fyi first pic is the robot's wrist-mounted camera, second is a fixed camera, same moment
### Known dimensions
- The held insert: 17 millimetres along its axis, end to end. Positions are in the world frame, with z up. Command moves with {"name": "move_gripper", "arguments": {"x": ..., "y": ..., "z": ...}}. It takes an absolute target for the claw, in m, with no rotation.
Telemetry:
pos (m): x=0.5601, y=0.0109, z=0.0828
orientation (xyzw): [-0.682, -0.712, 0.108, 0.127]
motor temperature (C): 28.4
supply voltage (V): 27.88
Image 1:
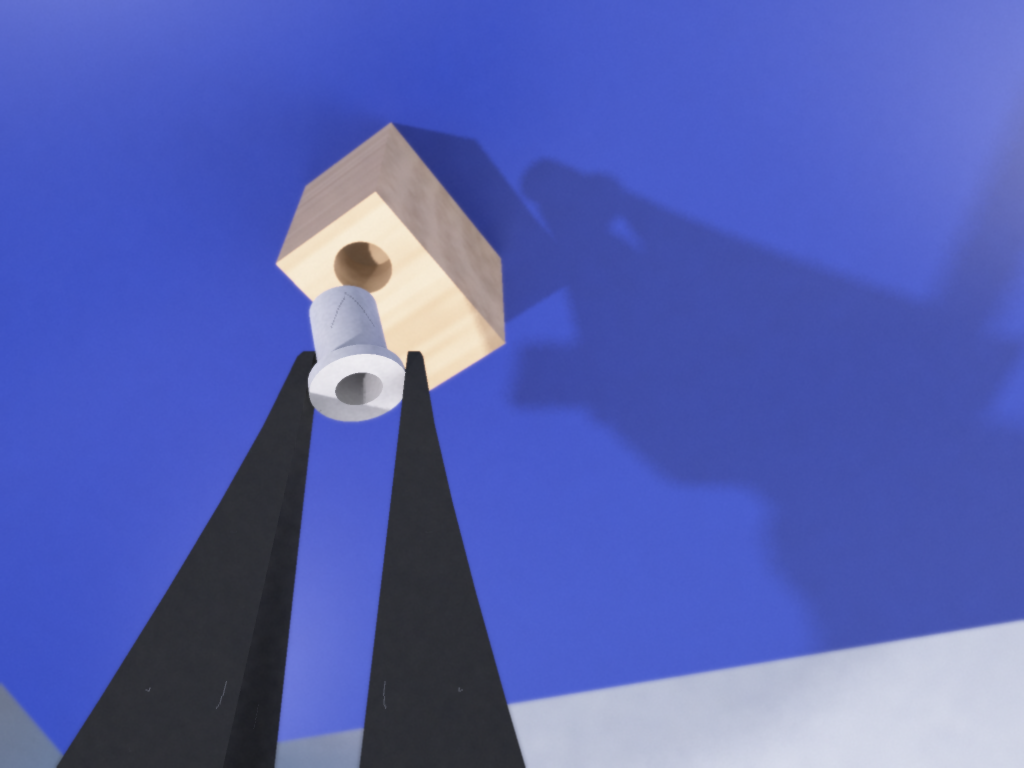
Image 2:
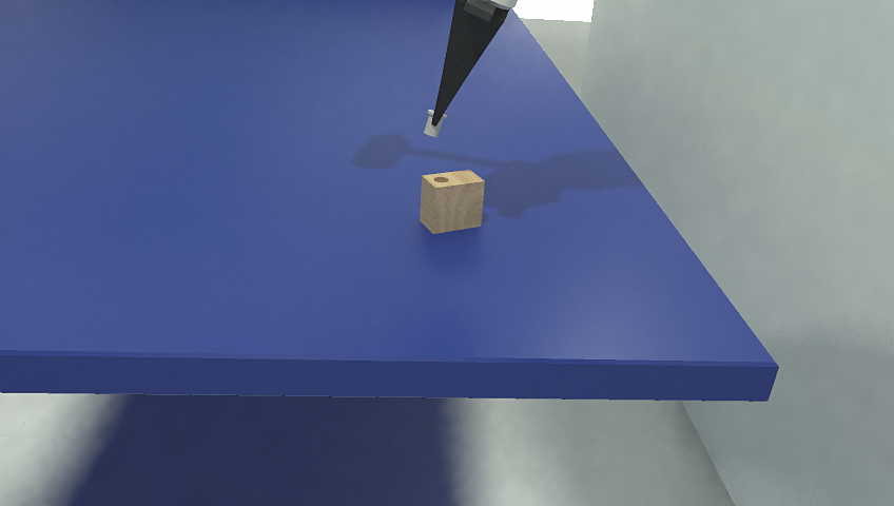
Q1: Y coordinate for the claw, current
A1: 0.0109 m
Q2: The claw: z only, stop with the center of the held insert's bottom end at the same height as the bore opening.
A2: {"name": "move_gripper", "arguments": {"x": 0.5601, "y": 0.0109, "z": 0.0483}}
